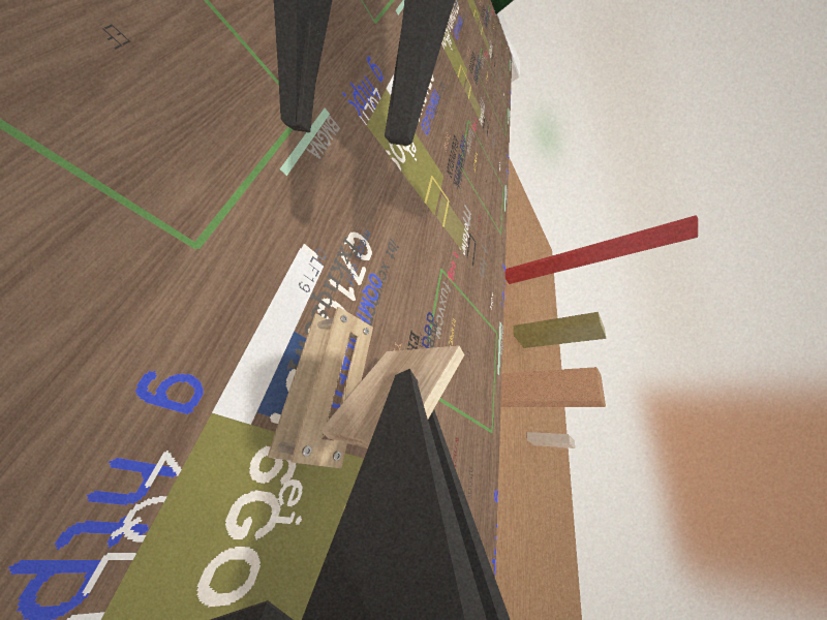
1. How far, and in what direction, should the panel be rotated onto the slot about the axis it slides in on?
29.2 degrees counterclockwise

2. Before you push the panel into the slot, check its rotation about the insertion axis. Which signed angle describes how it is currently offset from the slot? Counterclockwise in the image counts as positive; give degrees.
-29.2°

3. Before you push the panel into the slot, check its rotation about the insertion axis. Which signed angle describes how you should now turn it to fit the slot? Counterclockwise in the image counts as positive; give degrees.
+29.2°

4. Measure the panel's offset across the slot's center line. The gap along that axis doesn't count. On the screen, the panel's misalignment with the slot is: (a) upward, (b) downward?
(b) downward

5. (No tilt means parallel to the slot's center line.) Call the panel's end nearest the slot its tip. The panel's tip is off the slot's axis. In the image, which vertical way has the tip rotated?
Up

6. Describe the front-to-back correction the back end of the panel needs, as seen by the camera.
Leaning away from the camera

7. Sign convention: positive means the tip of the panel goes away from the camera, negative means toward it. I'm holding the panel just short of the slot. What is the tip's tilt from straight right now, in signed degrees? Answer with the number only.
5.0

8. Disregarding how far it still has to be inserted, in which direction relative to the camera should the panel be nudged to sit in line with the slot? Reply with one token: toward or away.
toward
